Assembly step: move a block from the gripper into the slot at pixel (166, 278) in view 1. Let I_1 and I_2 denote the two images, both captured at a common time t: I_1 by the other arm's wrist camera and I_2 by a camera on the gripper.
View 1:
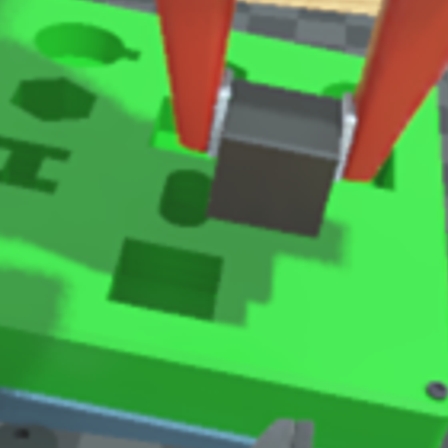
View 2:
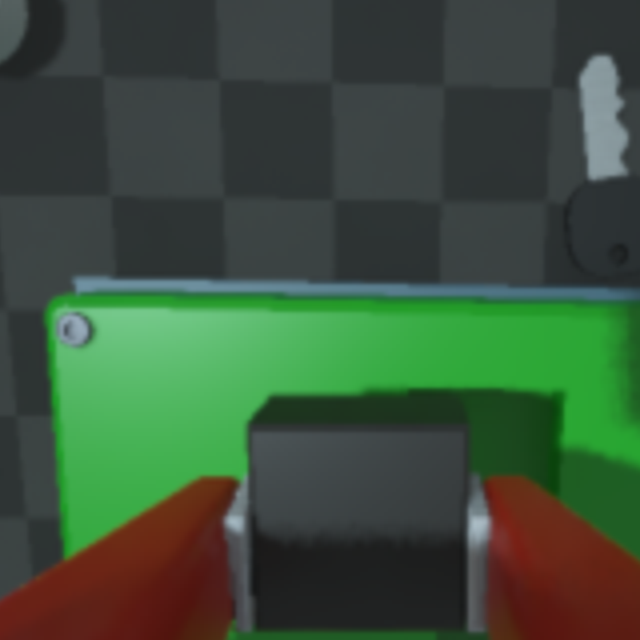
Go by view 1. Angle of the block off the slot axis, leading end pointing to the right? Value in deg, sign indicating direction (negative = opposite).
0
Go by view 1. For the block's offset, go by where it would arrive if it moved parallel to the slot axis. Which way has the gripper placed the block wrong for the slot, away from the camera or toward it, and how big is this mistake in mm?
Toward the camera, 4.6 mm.
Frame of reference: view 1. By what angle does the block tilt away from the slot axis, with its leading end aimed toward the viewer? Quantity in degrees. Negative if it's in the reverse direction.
0
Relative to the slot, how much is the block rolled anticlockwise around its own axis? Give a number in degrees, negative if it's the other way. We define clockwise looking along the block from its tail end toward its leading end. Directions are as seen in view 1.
+1
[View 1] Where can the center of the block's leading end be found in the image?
[264, 198]
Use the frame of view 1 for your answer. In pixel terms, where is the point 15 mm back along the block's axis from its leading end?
[278, 141]
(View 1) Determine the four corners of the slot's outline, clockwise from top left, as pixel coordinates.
[124, 237], [224, 257], [212, 322], [104, 300]
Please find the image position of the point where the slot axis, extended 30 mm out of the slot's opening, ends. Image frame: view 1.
[183, 178]
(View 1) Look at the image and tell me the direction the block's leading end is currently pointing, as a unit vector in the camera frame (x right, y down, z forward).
[-0.15, 0.70, 0.70]
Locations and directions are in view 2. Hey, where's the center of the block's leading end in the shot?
[365, 484]
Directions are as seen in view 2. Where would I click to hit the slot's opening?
[483, 465]
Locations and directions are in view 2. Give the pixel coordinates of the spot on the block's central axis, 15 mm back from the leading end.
[361, 515]
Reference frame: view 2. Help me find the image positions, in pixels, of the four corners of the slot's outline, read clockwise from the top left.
[408, 387], [565, 390], [556, 540], [405, 537]
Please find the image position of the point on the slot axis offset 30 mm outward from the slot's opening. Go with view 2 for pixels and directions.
[502, 514]
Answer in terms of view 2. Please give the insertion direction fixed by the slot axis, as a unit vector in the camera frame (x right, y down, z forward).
[0.00, -0.25, 0.97]
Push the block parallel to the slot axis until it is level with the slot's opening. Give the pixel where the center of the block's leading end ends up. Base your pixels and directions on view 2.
[372, 437]
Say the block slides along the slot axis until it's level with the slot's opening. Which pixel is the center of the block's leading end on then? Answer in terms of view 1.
[239, 304]
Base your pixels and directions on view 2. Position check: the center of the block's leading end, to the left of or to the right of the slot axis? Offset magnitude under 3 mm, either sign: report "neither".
left
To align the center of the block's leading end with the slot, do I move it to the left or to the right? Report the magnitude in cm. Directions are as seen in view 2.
1.92 cm right
